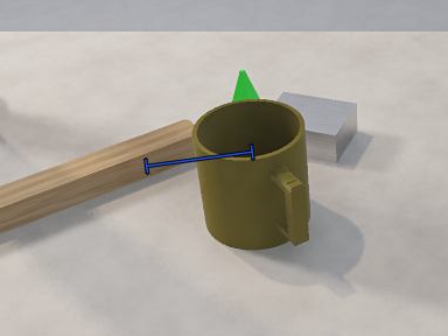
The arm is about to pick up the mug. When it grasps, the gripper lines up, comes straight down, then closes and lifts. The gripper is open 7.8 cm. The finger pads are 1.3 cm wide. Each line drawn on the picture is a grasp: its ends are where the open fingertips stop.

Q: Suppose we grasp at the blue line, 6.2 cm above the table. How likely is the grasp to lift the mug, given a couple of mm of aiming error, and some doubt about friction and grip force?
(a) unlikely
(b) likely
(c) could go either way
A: b
